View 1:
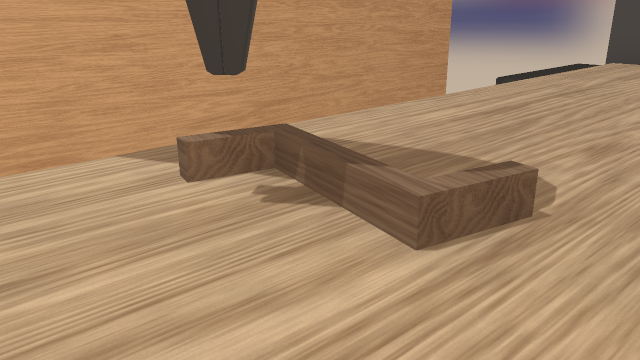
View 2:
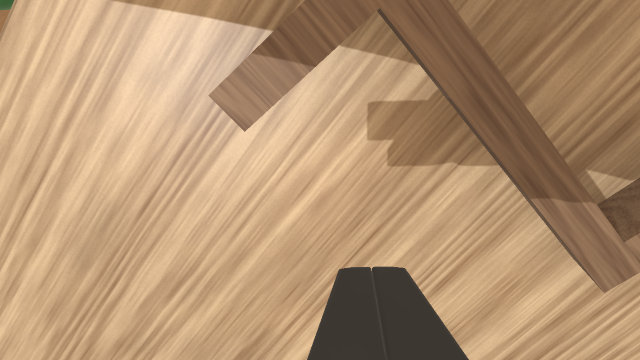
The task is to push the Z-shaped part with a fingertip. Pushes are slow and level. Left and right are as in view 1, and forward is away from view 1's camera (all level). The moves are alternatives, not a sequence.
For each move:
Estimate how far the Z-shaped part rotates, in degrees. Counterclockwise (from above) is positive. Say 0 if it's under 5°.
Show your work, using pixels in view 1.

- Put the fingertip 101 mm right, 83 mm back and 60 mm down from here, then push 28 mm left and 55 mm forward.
Center of mass: [336, 172]
Path: [480, 271] to [383, 213]
Looking along the push, its line passes 1 mm left of the center of mass.
That leaves almost no lever to turn it.
Answer: 0

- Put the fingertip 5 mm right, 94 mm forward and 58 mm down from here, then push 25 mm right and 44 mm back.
Center of mass: [336, 172]
Path: [262, 144] to [297, 162]
The line of the push goes through the center of mass.
That leaves almost no lever to turn it.
Answer: 0

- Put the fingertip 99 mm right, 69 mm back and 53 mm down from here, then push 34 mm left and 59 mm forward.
Center of mass: [336, 172]
Path: [464, 237] to [361, 186]
Looking along the push, its line passes 2 mm left of the center of mass.
That leaves almost no lever to turn it.
Answer: 0

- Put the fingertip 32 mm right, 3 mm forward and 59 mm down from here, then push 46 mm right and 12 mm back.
Center of mass: [336, 172]
Path: [296, 189] to [387, 197]
Looking along the push, its line passes 15 mm right of the center of mass.
Pushing on the right turns it counterclockwise.
Answer: 13

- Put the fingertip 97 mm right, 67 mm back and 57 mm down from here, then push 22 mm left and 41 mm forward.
Center of mass: [336, 172]
Path: [458, 243] to [387, 205]
Looking along the push, its line passes 1 mm right of the center of mass.
That leaves almost no lever to turn it.
Answer: 0

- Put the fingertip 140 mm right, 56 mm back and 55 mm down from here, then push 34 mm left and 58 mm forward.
Center of mass: [336, 172]
Path: [558, 227] to [442, 181]
Looking along the push, its line passes 41 mm right of the center of mass.
Pushing on the right turns it counterclockwise.
Answer: 12

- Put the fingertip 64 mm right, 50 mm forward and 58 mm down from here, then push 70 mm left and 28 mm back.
Center of mass: [336, 172]
Path: [354, 161] to [230, 176]
Looking along the push, its line passes 30 mm right of the center of mass.
Pushing on the right turns it counterclockwise.
Answer: 34

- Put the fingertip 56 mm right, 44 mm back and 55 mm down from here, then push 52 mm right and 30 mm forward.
Center of mass: [336, 172]
Path: [347, 218] to [452, 193]
Looking along the push, its line passes 51 mm right of the center of mass.
Pushing on the right turns it counterclockwise.
Answer: 27
